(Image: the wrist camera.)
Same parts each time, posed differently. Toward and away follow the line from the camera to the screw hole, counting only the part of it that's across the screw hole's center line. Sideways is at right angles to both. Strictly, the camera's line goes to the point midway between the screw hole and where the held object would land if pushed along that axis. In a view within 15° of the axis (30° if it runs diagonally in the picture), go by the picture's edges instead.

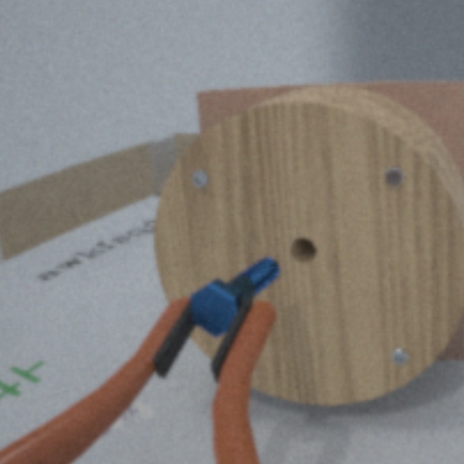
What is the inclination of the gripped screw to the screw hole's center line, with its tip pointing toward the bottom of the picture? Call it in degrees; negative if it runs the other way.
+9
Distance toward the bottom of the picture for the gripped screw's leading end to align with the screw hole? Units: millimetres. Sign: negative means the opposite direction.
+0.3
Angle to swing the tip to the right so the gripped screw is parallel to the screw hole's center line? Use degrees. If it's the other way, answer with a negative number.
-1
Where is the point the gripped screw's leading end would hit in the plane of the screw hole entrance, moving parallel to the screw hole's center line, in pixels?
(284, 248)

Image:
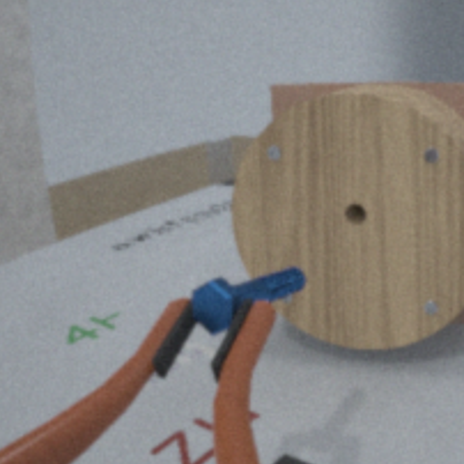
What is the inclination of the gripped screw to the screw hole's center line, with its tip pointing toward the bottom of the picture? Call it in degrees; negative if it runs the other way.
+12
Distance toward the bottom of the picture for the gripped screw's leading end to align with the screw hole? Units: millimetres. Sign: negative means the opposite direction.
-0.1
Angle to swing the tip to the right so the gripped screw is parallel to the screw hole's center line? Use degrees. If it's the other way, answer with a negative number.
-8
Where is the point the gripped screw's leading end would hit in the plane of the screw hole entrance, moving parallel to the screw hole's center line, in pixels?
(354, 214)

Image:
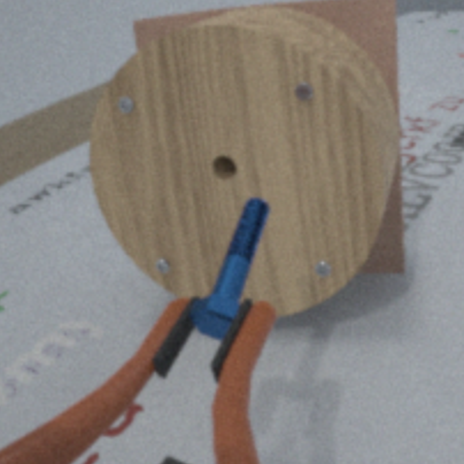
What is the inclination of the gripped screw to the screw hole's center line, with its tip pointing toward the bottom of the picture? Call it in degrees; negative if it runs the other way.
-18
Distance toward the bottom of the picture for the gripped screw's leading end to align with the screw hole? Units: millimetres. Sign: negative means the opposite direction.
-0.3
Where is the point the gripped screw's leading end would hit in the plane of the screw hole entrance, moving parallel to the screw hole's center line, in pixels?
(284, 169)

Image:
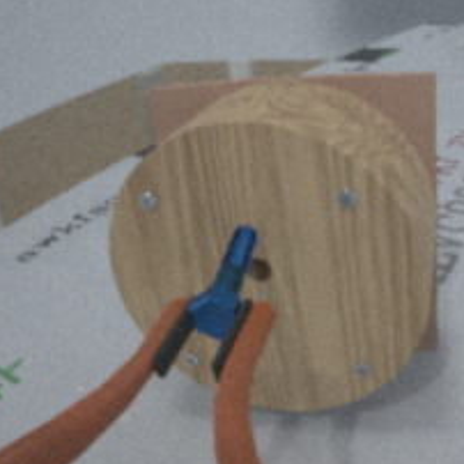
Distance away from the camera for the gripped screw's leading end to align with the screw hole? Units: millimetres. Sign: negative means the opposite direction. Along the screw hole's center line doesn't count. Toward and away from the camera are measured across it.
+8.8
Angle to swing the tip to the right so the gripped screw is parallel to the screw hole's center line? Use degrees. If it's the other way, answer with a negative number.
+7
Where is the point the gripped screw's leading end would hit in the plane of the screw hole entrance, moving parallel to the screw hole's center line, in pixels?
(250, 229)

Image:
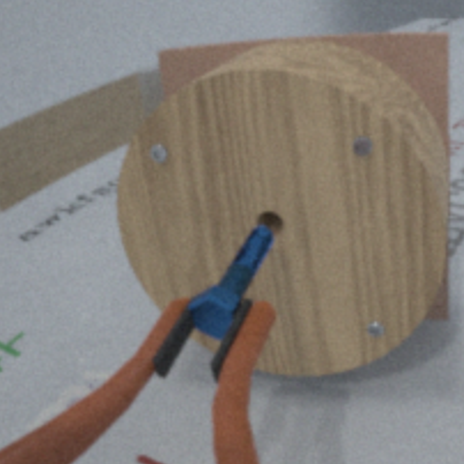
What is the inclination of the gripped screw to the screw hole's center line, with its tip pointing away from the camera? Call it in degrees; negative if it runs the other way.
0
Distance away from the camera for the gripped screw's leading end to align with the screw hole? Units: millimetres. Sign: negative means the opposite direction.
0.0
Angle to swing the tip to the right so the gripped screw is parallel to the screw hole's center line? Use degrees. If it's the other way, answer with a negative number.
0
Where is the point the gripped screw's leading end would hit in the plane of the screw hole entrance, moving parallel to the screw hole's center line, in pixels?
(270, 224)

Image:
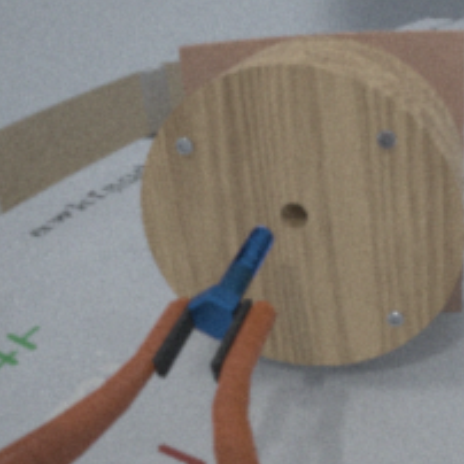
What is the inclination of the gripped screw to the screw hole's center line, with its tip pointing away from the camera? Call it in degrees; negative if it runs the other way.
0
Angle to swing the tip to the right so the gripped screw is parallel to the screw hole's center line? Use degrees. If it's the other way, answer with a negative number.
0
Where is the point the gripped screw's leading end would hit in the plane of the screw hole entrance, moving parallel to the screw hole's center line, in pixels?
(275, 214)

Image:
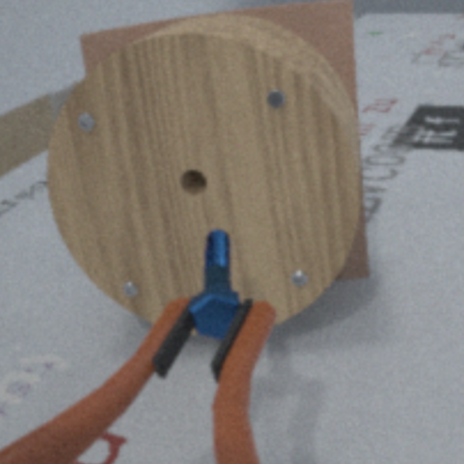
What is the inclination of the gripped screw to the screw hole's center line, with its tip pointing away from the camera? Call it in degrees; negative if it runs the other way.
+7
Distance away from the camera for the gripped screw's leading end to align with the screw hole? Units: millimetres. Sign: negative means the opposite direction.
-2.3
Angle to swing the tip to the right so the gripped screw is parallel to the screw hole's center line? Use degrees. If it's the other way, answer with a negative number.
+9
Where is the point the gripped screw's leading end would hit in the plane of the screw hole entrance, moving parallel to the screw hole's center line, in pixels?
(230, 211)

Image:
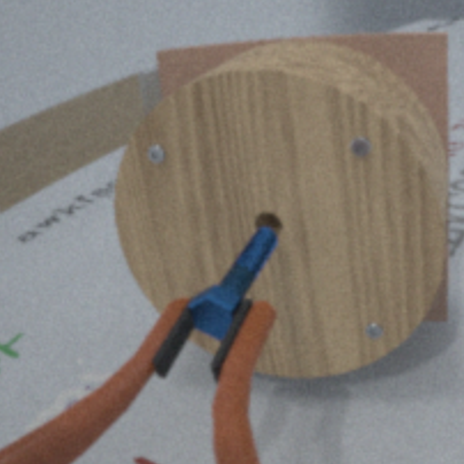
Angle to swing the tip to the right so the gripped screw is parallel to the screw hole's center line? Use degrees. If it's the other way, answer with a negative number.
-2
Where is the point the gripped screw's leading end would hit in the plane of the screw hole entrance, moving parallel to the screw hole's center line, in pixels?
(273, 227)
